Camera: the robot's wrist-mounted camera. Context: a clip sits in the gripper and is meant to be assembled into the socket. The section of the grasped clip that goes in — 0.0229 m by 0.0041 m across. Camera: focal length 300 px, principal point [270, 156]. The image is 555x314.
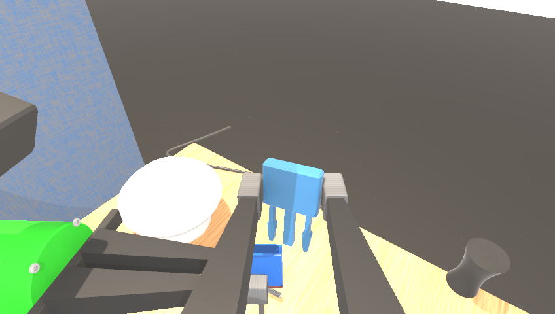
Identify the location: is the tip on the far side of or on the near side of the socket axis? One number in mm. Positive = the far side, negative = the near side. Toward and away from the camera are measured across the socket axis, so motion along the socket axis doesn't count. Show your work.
Tip at [288, 243], socket at [256, 249]
Gap along the axis ≈ 7.2 mm
Pushed straight in, it lands at [288, 253]
Its miss has a component of 6.2 px to the near side
Scale that way ≈ 1.46 px/mm
Offset = 6.2 / 1.46 = 4.2 mm
Answer: -4.2
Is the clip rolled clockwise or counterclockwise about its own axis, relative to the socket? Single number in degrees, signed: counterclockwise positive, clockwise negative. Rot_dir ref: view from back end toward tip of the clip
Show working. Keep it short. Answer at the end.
Across its tip, its midline runs from [270, 237] to [308, 249]
Matched to the socket, that would run from [268, 242] to [309, 244]
So it's rolled about 20° clockwise
Answer: -20
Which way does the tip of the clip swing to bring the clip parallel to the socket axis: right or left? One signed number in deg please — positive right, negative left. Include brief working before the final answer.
Tip at [288, 243]
30 mm back along its center line: [291, 195]
If it were straight, that would be at [288, 195]
The difference has a component of 3.2 px right
At about 2.18 px/mm, that's 3.2 / 2.18 = 1.5 mm
Its back end leans asin(1.5 / 30) = 3° that way, so its tip points left
Answer: 3
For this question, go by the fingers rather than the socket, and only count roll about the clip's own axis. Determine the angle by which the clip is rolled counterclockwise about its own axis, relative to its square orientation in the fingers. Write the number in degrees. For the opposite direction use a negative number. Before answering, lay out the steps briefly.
Across its tip, its midline runs from [270, 237] to [308, 249]
Square in the fingers, that would run from [268, 242] to [309, 244]
So it's rolled about 20° clockwise
Answer: -20
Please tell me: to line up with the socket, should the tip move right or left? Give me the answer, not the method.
left
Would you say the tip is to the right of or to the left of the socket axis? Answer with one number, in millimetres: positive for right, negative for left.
16.8
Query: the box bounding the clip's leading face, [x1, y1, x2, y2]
[268, 234, 309, 252]
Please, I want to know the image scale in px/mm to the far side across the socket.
1.4
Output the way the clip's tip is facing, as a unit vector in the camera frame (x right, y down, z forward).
[-0.01, 0.88, 0.48]
